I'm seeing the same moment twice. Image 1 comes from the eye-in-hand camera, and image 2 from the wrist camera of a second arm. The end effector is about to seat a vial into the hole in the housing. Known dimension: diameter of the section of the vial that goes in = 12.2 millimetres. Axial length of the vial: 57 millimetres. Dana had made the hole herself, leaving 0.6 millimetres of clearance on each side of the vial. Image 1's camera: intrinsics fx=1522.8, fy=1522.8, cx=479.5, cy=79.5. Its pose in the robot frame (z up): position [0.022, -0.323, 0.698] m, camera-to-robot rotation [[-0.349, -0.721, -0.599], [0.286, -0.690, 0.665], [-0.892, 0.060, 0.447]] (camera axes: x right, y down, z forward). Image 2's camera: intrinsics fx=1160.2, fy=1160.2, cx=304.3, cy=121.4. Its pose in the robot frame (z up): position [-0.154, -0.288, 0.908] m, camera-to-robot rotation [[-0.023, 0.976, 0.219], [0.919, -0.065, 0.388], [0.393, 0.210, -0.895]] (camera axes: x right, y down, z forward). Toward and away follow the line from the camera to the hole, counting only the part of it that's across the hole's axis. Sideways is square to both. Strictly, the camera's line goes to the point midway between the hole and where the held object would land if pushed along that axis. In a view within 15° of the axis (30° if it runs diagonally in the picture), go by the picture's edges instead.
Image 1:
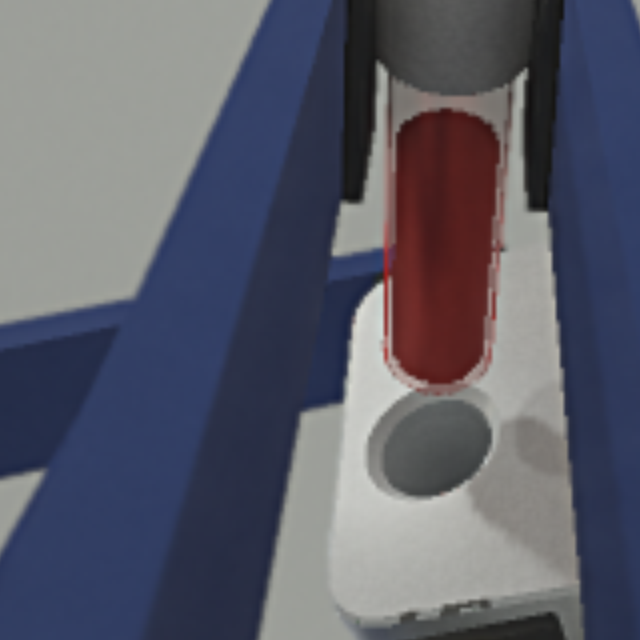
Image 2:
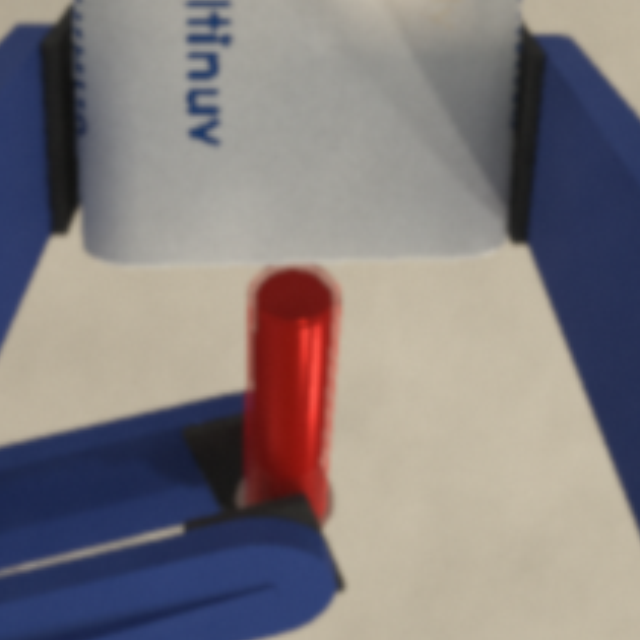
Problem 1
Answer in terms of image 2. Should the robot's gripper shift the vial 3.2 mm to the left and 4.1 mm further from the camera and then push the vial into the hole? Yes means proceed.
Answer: No. That move goes the wrong way. Swing the vial's back end 21° nearer to the camera, pivoting on its tip. Move the vial 3.2 mm to the left and 4.1 mm nearer to the camera. Then guide it straight in.
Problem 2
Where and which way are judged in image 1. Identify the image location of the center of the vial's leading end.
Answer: (437,356)
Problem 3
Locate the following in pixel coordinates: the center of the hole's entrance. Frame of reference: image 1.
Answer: (432,439)
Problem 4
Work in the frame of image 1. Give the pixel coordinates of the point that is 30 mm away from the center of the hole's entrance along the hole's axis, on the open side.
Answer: (335,263)
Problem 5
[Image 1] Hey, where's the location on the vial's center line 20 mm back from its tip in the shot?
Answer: (443,227)
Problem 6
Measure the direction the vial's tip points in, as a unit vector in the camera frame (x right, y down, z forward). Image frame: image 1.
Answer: [-0.05, 0.78, 0.62]
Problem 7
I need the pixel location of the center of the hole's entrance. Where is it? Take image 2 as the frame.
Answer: (269,230)
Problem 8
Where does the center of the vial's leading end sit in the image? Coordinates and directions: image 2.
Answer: (294,289)
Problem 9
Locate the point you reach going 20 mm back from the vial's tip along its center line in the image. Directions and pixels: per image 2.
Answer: (290,394)
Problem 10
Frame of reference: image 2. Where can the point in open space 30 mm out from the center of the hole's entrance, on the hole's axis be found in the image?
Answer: (268,449)
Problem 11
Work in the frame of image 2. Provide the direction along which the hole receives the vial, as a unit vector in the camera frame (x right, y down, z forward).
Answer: [0.01, -0.97, -0.26]
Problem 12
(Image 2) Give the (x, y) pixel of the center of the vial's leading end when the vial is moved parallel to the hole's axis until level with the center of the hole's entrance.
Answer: (295,219)
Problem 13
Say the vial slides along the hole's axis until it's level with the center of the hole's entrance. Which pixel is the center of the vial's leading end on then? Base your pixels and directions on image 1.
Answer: (464,408)
